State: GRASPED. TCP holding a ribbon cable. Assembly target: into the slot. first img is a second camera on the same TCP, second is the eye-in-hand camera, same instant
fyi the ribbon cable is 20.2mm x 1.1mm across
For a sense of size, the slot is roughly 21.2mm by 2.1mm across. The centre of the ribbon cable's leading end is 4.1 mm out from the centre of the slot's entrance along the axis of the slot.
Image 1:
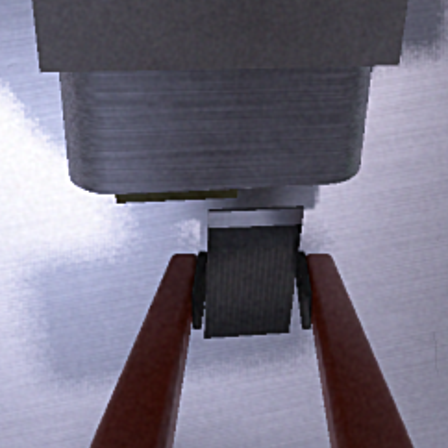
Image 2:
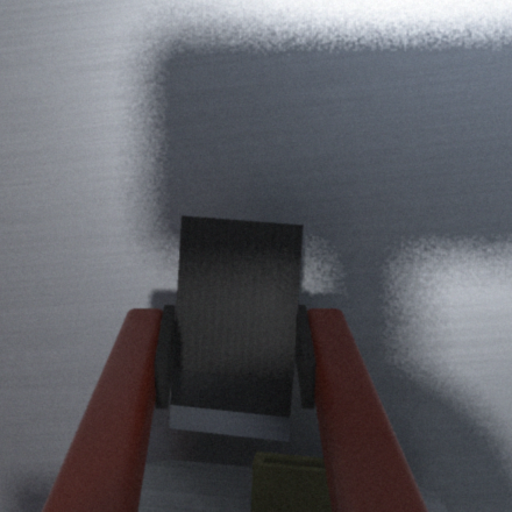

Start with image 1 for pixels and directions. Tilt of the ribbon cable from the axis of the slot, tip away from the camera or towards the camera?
towards
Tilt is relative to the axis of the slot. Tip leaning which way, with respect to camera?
Toward the camera.
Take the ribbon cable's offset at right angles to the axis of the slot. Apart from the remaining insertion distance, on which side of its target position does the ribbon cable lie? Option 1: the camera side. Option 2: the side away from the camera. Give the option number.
2
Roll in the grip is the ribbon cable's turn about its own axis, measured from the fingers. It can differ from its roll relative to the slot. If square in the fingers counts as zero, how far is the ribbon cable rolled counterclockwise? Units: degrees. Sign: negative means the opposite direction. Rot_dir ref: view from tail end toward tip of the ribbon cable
-8.7
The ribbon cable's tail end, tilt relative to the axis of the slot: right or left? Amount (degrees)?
left, 1.3°
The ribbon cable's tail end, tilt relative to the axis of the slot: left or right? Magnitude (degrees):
left, 1.3°
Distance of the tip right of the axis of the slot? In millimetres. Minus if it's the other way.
16.5
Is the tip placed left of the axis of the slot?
no
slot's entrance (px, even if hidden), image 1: (176, 193)
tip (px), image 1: (256, 208)
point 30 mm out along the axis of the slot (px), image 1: (178, 309)
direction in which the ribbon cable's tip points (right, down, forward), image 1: [0.06, -0.86, -0.50]
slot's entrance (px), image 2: (327, 465)
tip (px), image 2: (228, 433)
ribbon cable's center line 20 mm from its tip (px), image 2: (236, 315)
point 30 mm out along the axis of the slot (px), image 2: (336, 287)
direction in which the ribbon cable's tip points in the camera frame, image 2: [-0.06, 1.00, 0.07]
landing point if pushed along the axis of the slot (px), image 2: (228, 457)
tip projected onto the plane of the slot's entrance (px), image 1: (257, 192)
